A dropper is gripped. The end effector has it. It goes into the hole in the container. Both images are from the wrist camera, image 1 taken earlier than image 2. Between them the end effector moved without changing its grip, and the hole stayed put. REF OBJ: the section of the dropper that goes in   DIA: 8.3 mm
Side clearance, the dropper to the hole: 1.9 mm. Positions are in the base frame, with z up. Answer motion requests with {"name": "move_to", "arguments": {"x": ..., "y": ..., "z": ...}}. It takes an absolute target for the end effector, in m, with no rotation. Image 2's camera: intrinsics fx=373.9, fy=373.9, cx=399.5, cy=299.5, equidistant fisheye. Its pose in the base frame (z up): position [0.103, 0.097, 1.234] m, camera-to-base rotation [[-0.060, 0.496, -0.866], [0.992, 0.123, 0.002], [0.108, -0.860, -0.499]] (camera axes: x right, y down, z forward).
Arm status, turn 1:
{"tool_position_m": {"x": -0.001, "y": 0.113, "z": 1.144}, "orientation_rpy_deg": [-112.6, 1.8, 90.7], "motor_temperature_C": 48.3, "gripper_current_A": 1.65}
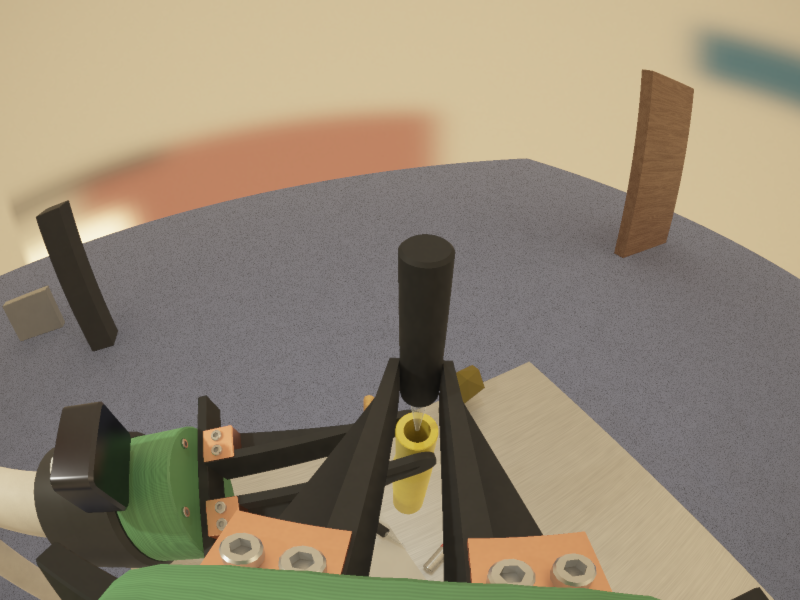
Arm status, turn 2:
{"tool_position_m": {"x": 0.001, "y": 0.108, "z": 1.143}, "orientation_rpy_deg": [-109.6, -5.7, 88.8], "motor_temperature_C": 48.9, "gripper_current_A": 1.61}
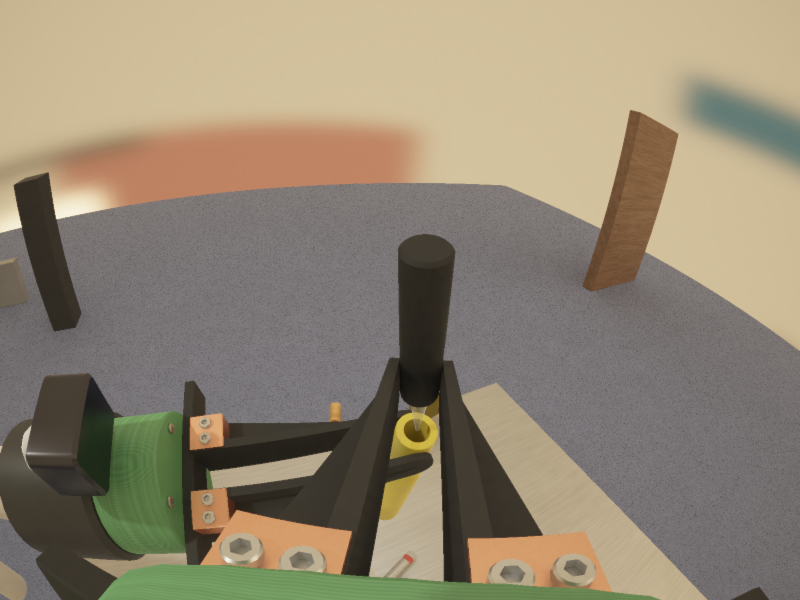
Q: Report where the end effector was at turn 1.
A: {"x": -0.001, "y": 0.113, "z": 1.144}
